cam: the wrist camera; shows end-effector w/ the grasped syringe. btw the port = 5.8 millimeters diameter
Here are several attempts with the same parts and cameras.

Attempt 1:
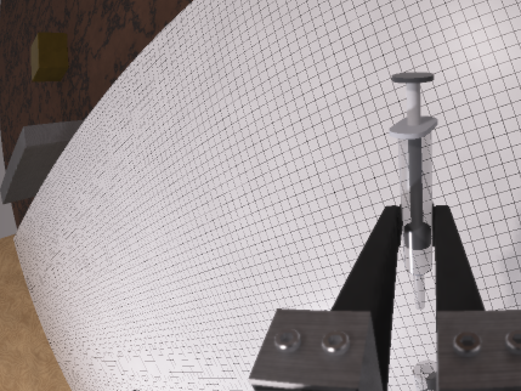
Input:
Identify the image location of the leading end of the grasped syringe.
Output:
[419, 306]

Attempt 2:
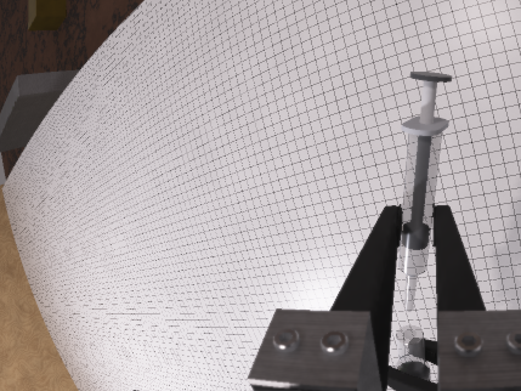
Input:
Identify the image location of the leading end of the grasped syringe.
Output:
[408, 308]

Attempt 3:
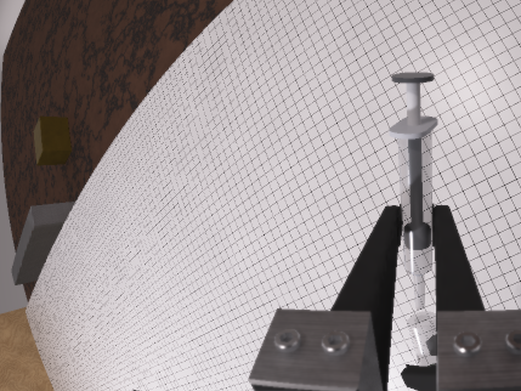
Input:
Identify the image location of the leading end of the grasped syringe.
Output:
[419, 306]

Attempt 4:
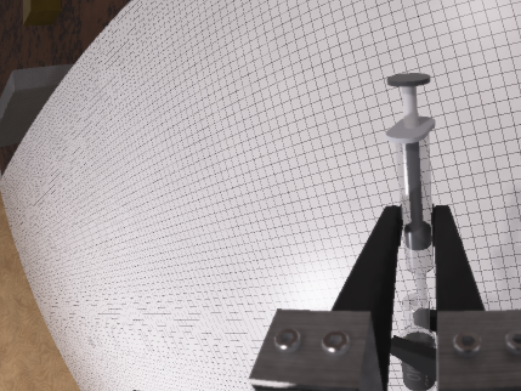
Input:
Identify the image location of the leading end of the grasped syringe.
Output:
[422, 303]

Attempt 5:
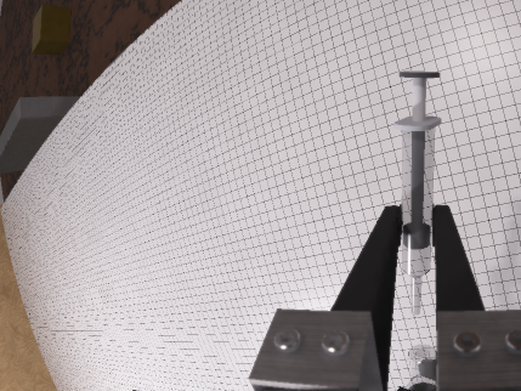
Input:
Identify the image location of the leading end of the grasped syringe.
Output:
[415, 312]

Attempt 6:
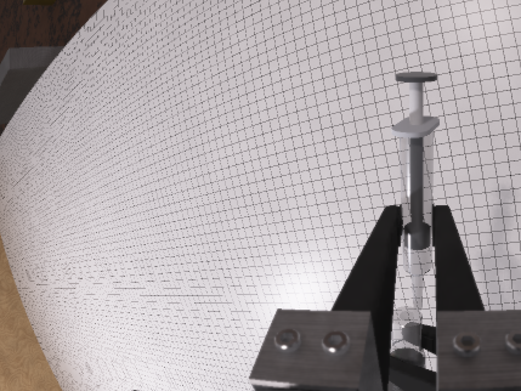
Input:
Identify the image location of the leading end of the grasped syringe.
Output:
[417, 307]

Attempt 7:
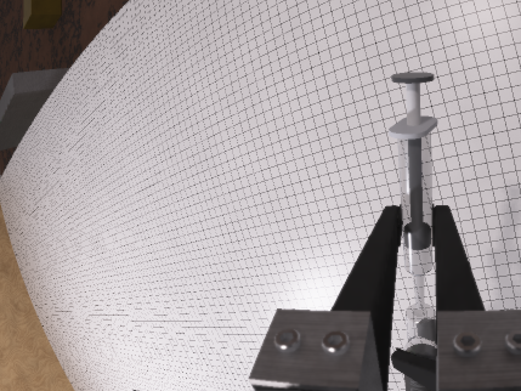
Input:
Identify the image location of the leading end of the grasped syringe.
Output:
[420, 306]

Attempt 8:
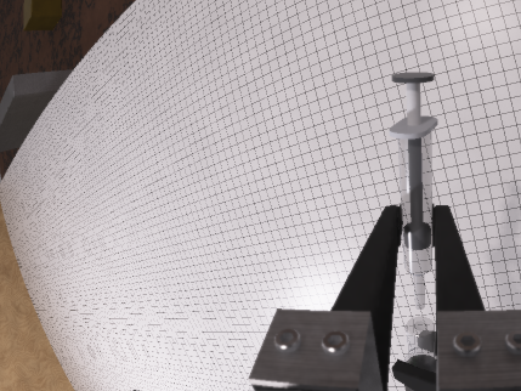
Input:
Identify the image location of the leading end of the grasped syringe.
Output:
[419, 306]
